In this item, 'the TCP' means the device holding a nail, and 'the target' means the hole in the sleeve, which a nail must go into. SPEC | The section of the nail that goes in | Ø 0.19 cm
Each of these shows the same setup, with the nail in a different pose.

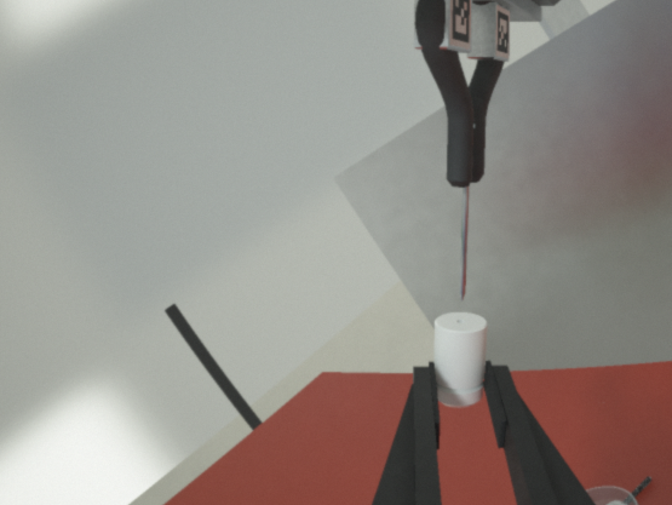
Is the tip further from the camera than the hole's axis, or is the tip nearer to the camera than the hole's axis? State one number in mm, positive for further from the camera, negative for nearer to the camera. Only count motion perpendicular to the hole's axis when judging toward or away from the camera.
0.0

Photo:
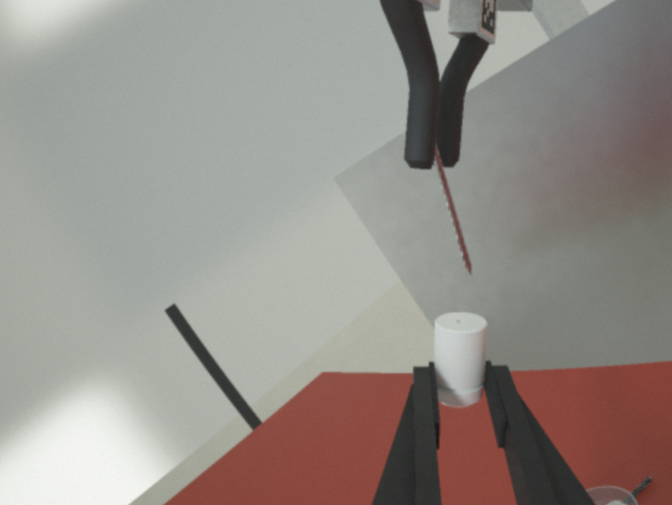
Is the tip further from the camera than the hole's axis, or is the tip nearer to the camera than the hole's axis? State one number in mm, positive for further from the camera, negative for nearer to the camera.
-4.9

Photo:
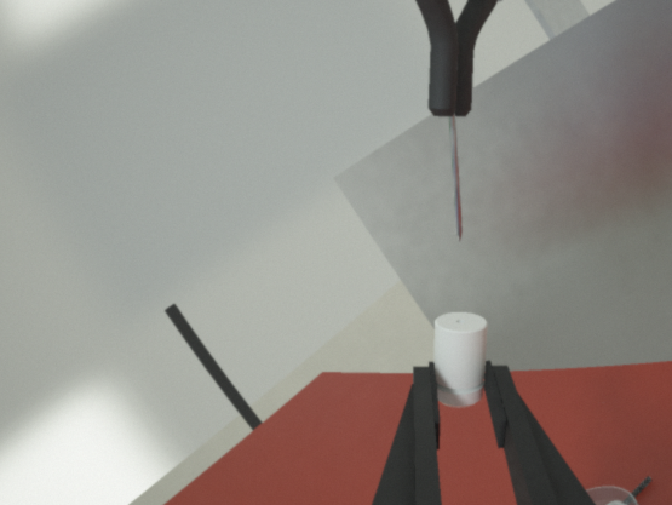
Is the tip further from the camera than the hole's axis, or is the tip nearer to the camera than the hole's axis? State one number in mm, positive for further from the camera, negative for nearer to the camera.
-3.8

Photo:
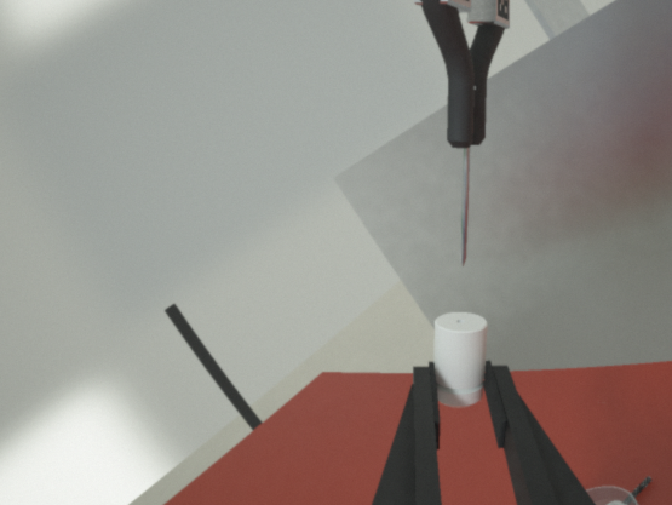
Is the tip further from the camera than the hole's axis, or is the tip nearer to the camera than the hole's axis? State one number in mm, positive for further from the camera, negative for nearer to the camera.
+0.2

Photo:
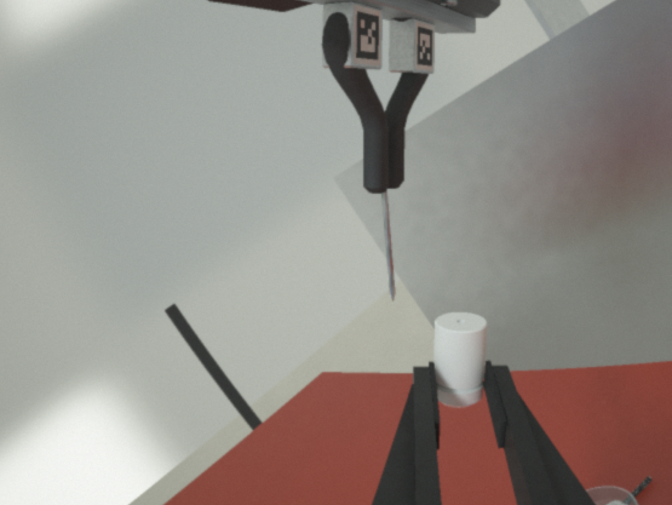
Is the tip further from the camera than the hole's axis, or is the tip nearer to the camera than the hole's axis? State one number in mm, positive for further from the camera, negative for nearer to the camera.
+9.3

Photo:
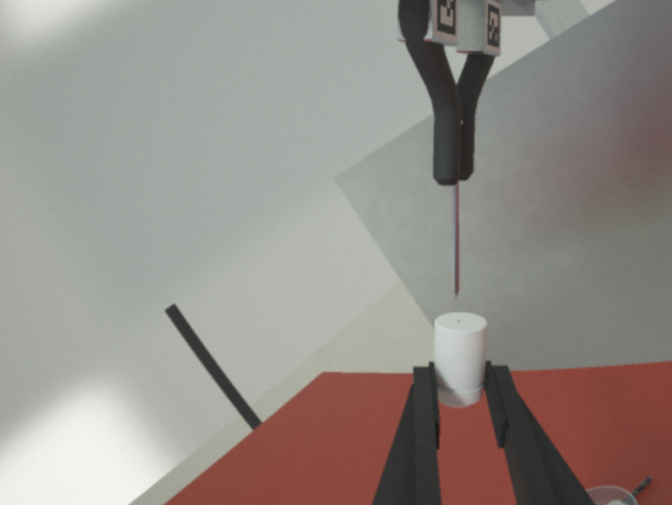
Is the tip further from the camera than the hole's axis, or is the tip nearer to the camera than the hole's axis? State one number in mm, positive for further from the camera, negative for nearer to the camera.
-1.7

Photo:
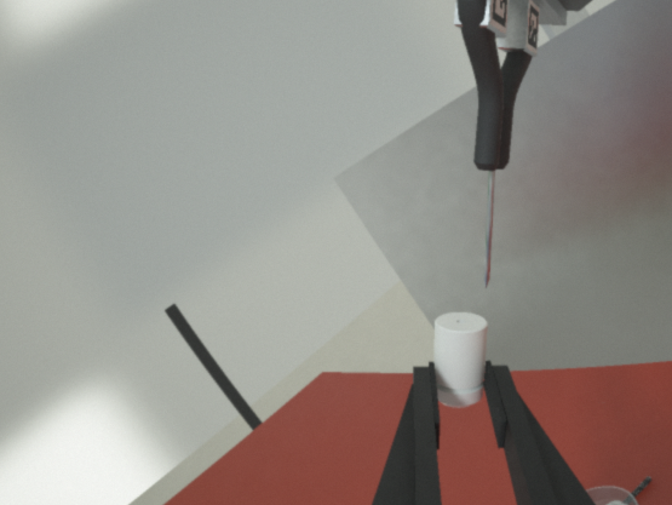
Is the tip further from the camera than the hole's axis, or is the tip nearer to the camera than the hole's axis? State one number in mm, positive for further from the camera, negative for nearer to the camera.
+1.0

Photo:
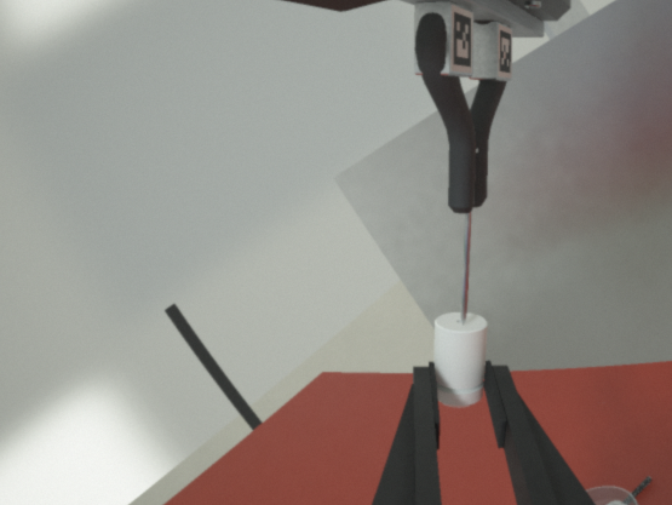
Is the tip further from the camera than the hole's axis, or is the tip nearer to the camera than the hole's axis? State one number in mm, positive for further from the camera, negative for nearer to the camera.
-3.2
